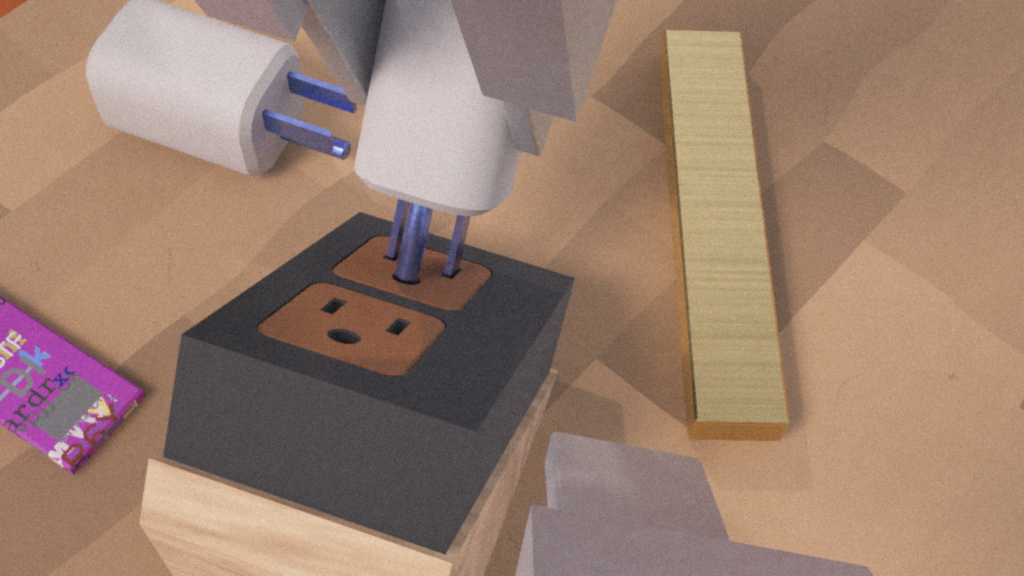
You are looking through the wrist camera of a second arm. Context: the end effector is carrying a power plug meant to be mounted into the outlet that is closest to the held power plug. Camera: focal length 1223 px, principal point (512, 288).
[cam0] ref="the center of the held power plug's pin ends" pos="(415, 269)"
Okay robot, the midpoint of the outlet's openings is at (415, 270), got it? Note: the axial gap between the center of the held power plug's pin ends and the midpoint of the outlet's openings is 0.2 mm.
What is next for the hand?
It's lined up and straight, so slide it straight in.
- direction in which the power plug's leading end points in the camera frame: [-0.23, 0.91, 0.35]
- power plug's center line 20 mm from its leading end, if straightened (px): (435, 177)
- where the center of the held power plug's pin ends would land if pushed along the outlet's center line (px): (414, 270)
